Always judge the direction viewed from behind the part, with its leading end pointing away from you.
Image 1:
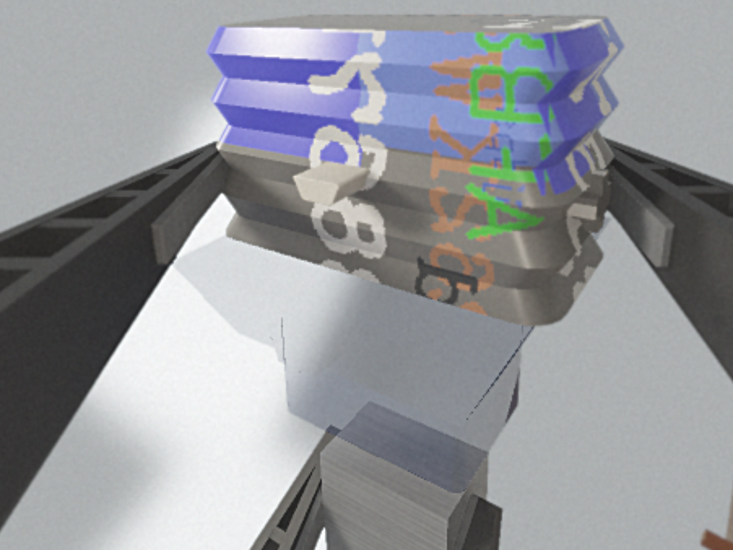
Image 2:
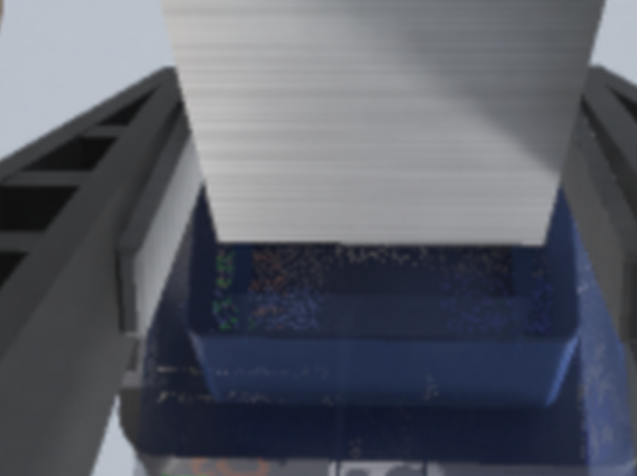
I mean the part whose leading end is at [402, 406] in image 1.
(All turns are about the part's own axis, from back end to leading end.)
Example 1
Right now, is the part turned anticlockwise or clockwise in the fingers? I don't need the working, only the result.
Clockwise
